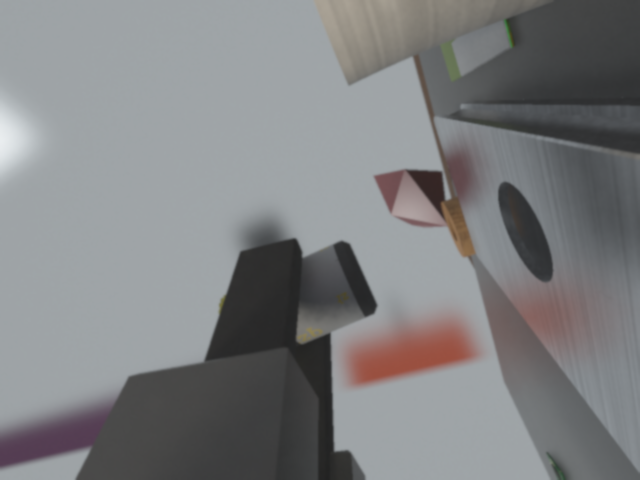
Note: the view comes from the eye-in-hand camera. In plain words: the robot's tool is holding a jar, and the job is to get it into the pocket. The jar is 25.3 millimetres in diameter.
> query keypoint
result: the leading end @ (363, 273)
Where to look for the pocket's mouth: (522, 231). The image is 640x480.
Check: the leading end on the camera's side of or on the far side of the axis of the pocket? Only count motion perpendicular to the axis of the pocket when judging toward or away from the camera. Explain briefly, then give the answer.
Leading end at (363, 273), pocket at (522, 231)
Gap along the axis ≈ 44.3 mm
Pushed straight in, it lands at (513, 222)
Its miss has a component of 4.1 px away from the camera
Scale that way ≈ 1.13 px/mm
Offset = 4.1 / 1.13 = 3.6 mm
Answer: far side

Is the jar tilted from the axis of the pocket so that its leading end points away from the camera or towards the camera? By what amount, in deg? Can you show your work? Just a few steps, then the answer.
Leading end at (363, 273)
20 mm back along its center line: (306, 298)
If it were straight, that would be at (308, 292)
The difference has a component of 3.9 px towards the camera
At about 1.11 px/mm, that's 3.9 / 1.11 = 3.5 mm
Its tail end leans asin(3.5 / 20) = 10° that way, so its leading end points away from the camera
Answer: 10 deg away
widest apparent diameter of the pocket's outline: 110 px
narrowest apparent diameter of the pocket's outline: 34 px
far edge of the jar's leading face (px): (364, 274)
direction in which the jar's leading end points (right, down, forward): [0.91, -0.41, -0.11]
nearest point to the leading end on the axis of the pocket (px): (364, 283)
